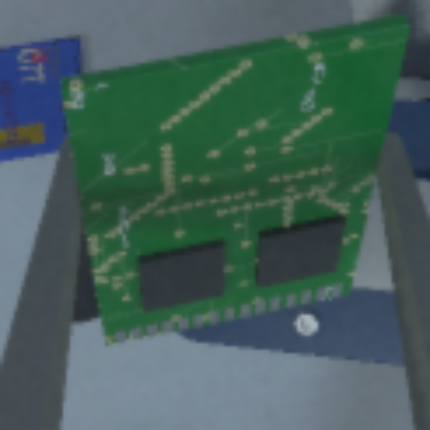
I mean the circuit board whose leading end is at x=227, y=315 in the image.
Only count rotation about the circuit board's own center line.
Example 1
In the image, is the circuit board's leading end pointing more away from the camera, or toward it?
away
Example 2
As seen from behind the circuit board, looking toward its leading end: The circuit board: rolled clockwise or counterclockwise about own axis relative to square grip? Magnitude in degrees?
counterclockwise, 13°
